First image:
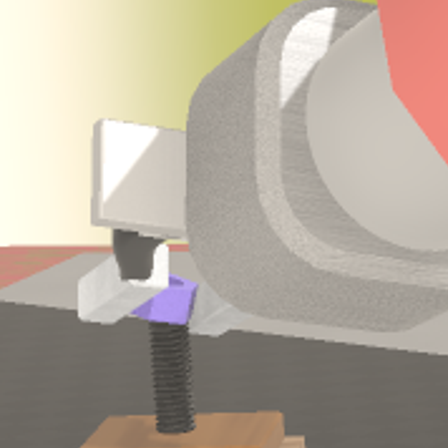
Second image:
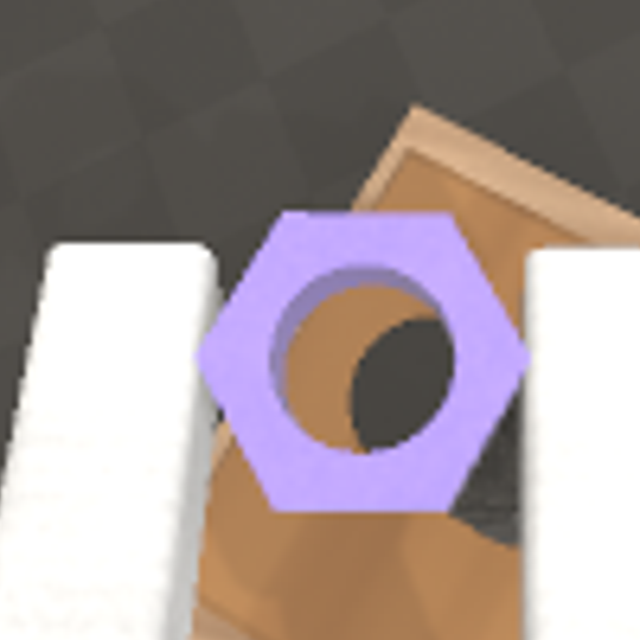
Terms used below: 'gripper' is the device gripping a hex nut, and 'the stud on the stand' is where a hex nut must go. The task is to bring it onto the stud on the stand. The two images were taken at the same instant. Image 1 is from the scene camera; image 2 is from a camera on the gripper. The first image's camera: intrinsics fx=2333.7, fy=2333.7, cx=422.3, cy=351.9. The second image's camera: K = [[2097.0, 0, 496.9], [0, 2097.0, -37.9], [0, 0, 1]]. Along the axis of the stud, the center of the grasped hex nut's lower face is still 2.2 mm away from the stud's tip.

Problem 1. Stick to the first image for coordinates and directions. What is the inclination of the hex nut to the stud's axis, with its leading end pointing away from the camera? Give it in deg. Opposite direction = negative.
+3

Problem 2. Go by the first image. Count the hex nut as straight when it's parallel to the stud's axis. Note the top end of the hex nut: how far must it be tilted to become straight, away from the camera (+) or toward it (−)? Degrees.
3°

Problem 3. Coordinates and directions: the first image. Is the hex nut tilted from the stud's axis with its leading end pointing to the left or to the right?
left

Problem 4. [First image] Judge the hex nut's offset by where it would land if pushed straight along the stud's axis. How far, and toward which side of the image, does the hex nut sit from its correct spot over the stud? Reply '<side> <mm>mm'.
left 2.9mm

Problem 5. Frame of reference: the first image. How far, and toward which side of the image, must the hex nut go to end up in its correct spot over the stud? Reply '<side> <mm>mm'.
right 2.9mm
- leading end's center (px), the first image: [156, 313]
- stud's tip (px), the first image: [168, 321]
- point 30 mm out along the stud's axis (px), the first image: [160, 198]
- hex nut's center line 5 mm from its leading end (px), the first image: [160, 293]
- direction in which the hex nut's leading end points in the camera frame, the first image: [-0.22, 0.95, 0.22]
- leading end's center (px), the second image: [370, 372]
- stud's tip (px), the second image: [425, 393]
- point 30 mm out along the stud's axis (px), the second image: [259, 250]
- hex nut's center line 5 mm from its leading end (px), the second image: [366, 364]
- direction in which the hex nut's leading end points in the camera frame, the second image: [-0.01, 0.28, 0.96]
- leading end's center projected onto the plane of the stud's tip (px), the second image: [381, 381]
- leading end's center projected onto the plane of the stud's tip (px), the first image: [156, 322]

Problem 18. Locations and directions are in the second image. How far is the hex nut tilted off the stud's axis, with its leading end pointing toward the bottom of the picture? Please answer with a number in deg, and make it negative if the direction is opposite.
-8
